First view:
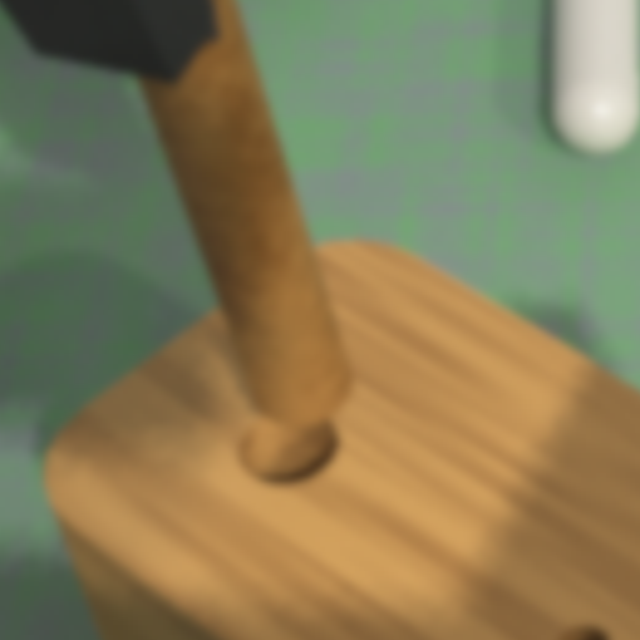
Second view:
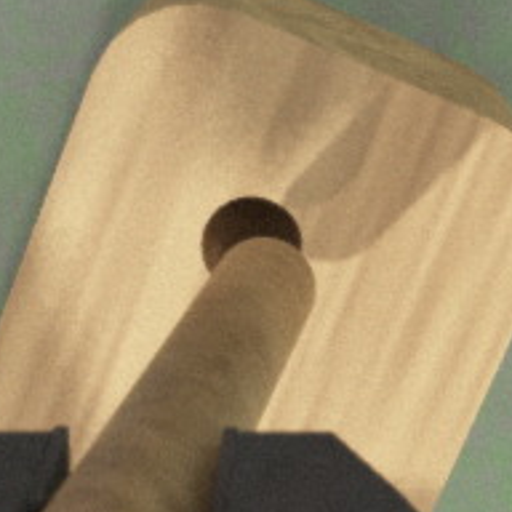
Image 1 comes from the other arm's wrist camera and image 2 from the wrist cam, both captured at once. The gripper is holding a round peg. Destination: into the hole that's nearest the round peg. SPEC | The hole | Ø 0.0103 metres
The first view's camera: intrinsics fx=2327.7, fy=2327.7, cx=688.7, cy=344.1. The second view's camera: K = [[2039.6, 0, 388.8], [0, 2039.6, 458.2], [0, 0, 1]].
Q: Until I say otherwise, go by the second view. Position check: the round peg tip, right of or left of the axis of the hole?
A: right
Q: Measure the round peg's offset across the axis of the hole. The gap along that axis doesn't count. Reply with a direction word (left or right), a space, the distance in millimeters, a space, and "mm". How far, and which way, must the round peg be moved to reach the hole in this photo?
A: left 1.7 mm
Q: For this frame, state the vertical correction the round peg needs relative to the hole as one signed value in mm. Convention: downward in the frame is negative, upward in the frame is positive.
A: +2.3 mm
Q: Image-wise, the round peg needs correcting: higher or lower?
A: Higher
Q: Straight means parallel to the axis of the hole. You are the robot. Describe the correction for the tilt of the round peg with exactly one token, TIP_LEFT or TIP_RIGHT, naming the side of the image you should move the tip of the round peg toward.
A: TIP_LEFT
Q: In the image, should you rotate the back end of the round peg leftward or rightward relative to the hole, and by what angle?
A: Rightward, 6°
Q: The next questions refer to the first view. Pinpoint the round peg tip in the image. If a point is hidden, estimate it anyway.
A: (305, 393)
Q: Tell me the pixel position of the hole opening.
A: (288, 446)
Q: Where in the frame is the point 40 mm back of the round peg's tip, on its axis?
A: (212, 116)
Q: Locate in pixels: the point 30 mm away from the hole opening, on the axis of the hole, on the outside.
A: (235, 232)
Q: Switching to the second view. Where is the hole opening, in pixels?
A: (251, 246)
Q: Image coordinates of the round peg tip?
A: (266, 285)
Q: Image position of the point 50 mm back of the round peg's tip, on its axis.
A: (176, 442)
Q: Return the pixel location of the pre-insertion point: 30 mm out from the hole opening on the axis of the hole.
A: (238, 322)
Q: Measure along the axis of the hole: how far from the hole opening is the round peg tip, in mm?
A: 6.8 mm
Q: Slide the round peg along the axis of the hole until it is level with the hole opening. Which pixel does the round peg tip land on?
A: (268, 269)
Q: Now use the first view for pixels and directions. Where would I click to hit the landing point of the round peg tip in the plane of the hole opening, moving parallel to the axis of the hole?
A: (316, 439)
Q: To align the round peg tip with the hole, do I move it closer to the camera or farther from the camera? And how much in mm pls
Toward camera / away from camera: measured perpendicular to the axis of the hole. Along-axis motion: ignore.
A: closer, 0.1 mm
